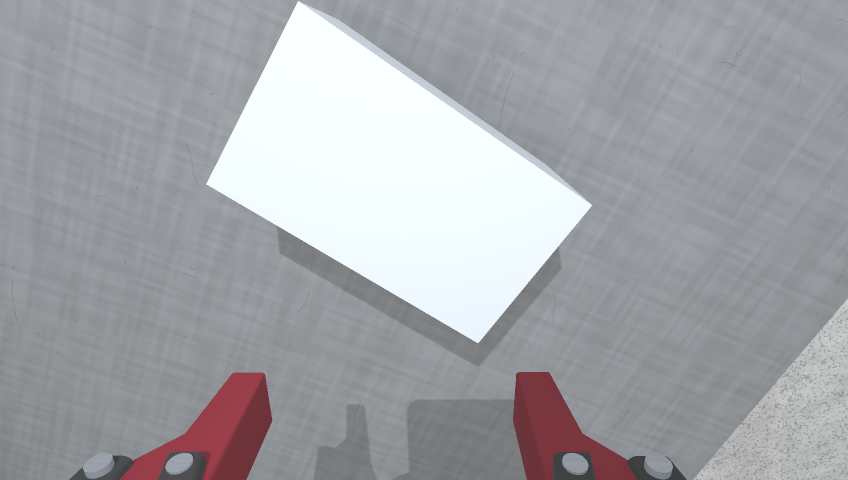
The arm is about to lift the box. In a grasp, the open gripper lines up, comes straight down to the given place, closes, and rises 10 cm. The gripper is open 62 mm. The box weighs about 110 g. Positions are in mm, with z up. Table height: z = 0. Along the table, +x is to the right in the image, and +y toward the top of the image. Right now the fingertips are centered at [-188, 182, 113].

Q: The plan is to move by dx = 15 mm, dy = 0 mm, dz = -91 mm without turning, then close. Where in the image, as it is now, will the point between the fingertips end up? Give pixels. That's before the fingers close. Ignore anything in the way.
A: [441, 255]

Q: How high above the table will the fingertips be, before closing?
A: 22 mm

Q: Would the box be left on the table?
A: Yes.
